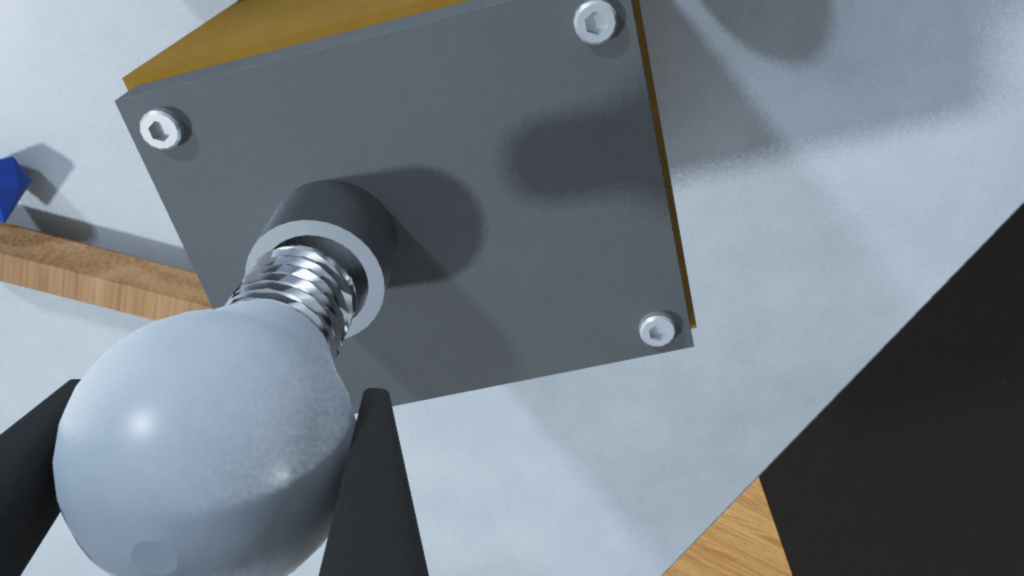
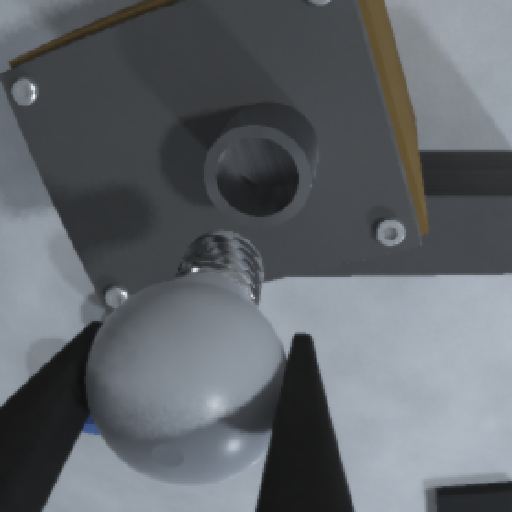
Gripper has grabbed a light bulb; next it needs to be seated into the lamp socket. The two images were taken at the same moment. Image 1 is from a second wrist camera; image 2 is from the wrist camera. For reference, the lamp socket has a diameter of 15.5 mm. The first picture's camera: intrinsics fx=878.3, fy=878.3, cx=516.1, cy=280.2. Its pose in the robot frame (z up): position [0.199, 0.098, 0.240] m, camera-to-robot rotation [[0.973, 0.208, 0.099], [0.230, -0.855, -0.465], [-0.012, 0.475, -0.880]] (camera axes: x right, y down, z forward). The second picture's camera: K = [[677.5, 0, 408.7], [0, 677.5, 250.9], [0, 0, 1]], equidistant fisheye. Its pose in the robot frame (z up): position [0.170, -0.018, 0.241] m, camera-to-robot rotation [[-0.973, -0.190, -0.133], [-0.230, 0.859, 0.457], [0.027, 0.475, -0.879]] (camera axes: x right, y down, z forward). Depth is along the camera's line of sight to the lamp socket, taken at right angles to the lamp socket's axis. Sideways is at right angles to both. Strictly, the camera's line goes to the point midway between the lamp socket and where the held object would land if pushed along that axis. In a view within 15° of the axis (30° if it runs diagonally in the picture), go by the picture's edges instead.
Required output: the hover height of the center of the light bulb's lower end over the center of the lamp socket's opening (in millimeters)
17.7 mm
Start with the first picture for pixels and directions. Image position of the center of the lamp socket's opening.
(315,283)
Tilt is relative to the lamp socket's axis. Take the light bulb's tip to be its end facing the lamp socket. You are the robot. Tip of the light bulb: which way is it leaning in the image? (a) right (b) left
a
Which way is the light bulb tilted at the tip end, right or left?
Right
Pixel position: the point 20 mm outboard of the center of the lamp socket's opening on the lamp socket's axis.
(280,359)
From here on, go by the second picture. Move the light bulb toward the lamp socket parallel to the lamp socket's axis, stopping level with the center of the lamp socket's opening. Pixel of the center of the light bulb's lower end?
(244,219)
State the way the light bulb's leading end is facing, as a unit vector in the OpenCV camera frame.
[-0.08, -0.47, 0.88]
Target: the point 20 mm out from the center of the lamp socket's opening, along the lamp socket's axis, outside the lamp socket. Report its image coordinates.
(234,226)
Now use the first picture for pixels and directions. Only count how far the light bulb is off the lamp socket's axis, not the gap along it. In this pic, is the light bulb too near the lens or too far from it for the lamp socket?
Too near
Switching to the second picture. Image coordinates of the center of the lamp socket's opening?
(256,177)
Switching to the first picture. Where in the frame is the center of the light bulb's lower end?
(303,293)
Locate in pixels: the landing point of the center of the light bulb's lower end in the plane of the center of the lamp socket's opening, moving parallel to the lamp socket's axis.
(331,231)
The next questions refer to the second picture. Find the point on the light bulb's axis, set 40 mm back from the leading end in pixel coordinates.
(173,436)
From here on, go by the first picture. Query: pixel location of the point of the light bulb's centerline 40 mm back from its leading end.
(171,528)
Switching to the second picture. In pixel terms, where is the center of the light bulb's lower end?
(224,266)
